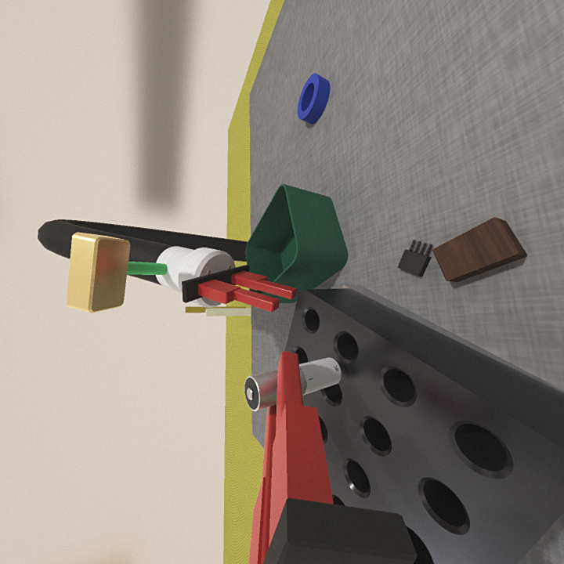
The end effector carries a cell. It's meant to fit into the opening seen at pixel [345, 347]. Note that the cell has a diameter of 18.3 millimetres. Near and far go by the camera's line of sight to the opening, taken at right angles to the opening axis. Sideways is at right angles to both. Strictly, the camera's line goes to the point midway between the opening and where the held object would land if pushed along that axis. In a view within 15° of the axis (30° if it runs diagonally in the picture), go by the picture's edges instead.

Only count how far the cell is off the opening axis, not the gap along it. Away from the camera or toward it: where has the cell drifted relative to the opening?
Away from it

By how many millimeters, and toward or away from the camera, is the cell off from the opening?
12.3 mm away from the camera.

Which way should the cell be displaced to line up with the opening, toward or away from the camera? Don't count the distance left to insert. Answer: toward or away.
toward

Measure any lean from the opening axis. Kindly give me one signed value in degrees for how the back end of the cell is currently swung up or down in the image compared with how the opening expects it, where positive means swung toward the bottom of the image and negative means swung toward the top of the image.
-2°

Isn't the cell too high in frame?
No
